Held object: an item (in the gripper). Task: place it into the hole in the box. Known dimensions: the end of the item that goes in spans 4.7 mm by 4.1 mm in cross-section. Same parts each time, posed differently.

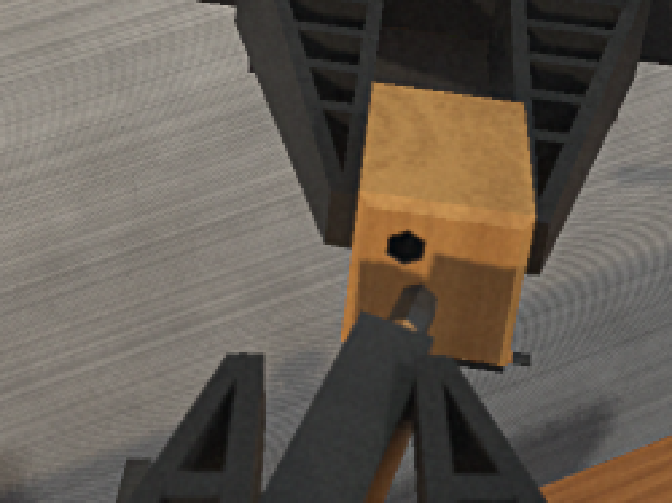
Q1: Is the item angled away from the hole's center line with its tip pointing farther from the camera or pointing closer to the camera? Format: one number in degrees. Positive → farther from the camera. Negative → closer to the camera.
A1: 2

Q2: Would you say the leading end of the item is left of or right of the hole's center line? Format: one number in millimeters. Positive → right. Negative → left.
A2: 2

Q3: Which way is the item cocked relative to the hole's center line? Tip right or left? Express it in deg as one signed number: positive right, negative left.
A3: 16

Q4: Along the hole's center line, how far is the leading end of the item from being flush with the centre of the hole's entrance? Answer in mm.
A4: 8 mm

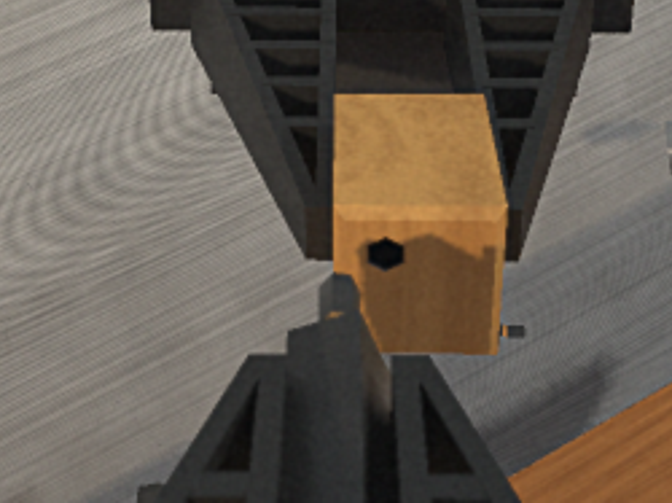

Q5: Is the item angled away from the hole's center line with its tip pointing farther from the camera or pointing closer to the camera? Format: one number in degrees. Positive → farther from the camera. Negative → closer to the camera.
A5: 0

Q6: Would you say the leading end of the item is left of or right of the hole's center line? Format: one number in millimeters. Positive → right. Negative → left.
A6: -5

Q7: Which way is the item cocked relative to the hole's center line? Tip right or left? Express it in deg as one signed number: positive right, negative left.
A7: 0

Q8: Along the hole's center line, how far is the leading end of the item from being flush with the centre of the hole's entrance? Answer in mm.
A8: 9 mm

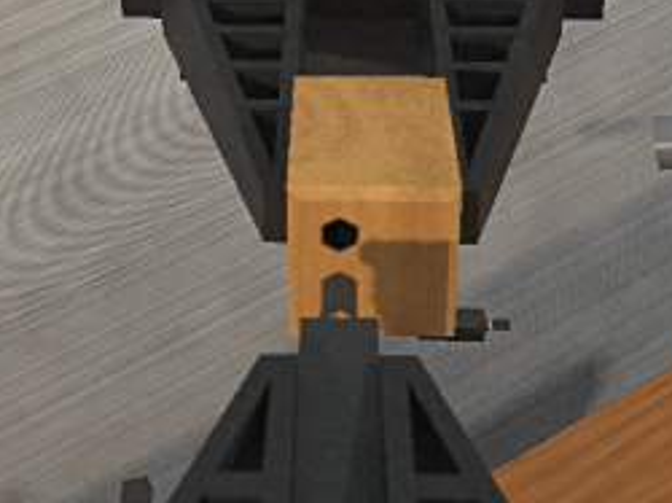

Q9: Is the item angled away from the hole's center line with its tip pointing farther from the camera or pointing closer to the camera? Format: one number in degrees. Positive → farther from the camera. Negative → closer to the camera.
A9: 0

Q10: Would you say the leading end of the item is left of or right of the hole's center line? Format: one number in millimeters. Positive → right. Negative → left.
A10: 0

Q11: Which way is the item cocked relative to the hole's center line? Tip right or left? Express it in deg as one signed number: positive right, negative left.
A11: 0

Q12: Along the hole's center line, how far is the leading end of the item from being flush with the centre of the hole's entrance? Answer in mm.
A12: 9 mm

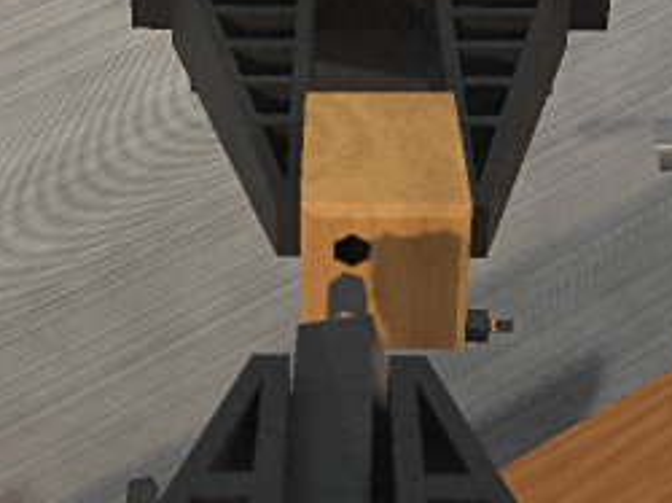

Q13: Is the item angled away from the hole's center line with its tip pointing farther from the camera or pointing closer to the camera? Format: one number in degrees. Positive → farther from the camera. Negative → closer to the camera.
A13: 0

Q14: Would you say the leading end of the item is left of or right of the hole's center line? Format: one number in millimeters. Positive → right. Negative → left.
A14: 0

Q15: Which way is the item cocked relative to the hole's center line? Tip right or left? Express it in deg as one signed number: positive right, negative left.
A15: 2

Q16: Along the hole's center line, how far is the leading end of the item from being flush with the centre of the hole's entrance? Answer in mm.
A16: 10 mm

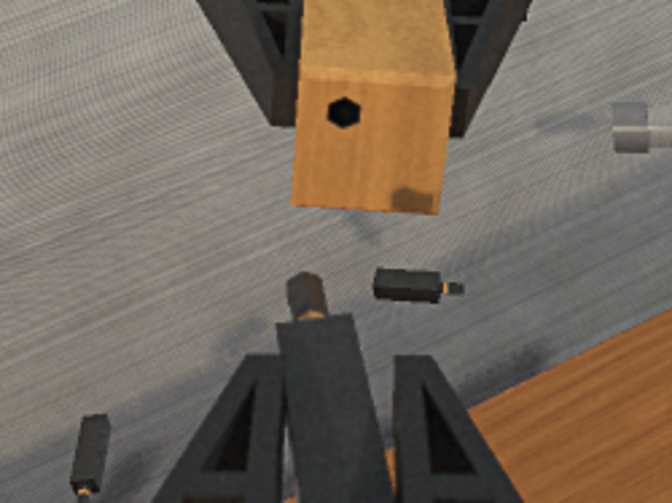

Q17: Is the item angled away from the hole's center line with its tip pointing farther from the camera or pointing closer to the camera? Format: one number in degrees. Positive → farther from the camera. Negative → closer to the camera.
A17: -1

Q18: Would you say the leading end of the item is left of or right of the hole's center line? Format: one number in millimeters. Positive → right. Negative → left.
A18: -5

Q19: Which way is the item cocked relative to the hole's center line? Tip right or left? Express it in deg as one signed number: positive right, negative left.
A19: -9

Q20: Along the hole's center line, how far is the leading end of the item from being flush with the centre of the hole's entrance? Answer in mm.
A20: 28 mm

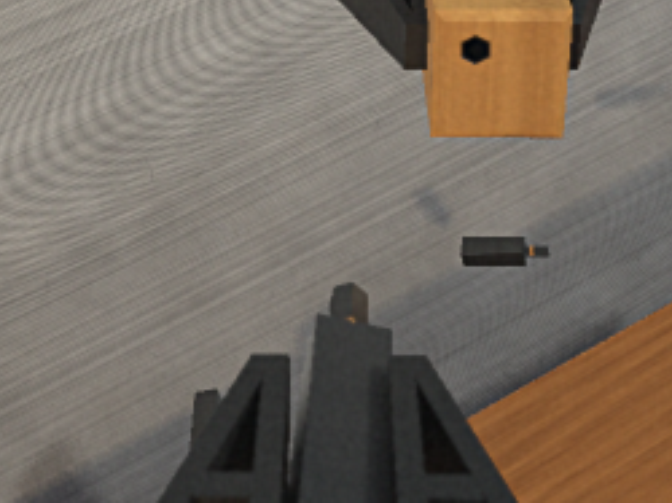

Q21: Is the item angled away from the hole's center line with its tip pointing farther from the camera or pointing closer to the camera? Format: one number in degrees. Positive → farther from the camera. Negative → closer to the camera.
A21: 5

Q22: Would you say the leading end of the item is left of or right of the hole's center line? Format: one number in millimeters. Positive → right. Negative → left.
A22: -20

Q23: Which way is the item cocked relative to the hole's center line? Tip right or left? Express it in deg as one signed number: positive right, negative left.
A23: 2

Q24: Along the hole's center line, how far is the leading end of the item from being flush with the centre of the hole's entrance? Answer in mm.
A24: 49 mm

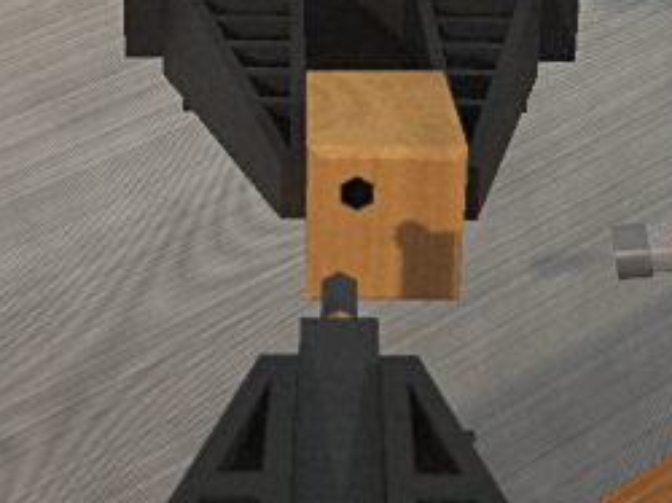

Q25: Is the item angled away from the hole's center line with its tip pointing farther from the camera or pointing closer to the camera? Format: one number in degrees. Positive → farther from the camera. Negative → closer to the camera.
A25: -8

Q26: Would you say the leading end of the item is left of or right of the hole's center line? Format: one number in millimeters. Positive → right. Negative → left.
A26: -3

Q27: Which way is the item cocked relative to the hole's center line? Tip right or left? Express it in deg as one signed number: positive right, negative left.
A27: 3

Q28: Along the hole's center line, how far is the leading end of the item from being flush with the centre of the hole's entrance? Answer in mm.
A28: 22 mm

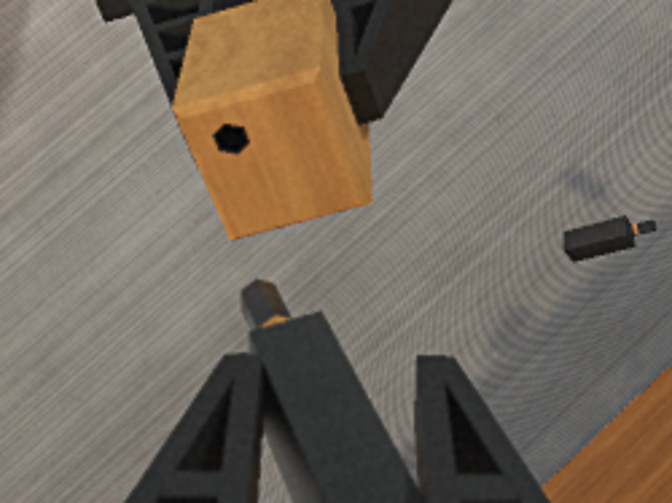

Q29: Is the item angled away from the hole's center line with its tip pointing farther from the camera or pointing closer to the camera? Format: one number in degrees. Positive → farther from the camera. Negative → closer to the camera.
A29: 4

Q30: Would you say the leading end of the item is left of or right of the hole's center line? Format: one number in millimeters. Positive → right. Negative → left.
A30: 5

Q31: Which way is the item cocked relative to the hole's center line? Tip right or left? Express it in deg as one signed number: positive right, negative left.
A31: -22

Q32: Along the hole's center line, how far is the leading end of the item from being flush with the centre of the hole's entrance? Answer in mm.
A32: 26 mm
